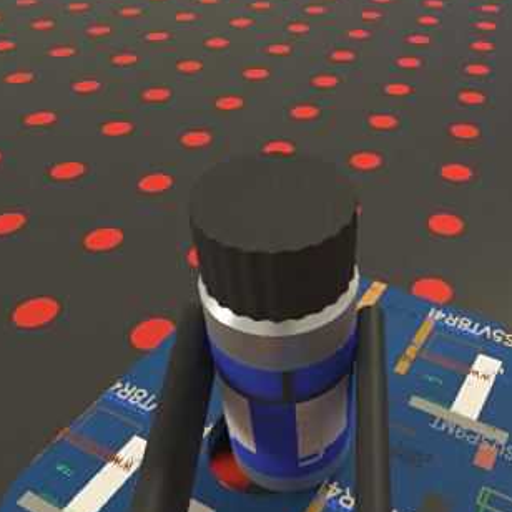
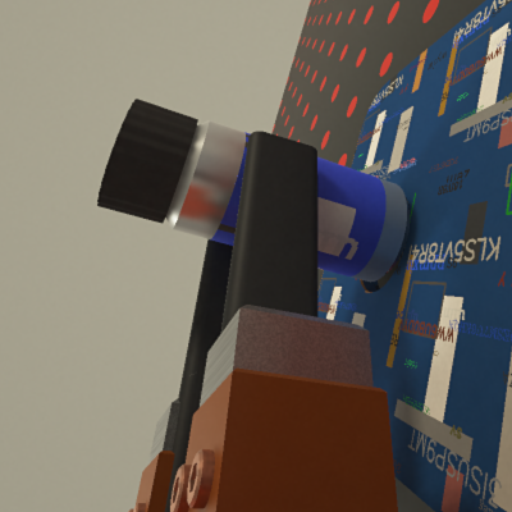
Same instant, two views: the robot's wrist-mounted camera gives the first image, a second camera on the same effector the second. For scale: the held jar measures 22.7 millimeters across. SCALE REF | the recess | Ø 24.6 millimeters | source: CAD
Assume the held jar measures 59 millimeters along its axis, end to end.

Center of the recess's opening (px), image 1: (268, 439)
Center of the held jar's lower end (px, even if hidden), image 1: (292, 442)
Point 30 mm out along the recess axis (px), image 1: (254, 334)
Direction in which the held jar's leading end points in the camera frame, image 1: [-0.04, 0.71, 0.71]
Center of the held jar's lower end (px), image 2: (386, 233)
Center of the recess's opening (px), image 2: (382, 240)
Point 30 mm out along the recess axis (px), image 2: (264, 199)
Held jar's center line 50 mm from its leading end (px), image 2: (167, 166)
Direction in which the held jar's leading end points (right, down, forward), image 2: [0.91, 0.31, 0.29]
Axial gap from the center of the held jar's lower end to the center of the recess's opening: 1.6 mm
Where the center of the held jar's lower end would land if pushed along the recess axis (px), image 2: (392, 235)
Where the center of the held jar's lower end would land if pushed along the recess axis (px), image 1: (292, 446)
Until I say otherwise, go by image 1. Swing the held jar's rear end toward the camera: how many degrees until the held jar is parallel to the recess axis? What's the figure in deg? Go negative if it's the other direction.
-4
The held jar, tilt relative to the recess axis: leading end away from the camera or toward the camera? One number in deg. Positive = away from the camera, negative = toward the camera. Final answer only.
4
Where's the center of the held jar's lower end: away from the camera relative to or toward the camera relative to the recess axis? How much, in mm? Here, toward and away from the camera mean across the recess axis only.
Toward, 2.5 mm
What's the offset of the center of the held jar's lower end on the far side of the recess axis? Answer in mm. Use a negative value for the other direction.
-2.5
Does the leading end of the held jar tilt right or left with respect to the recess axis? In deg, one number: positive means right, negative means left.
0
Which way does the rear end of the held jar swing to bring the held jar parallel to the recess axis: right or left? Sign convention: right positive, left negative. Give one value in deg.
0
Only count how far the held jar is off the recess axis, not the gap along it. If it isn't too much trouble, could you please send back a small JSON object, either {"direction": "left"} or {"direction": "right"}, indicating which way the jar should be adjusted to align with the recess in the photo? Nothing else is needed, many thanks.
{"direction": "left"}
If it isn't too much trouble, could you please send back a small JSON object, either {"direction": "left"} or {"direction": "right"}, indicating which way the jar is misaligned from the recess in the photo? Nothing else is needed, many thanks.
{"direction": "right"}
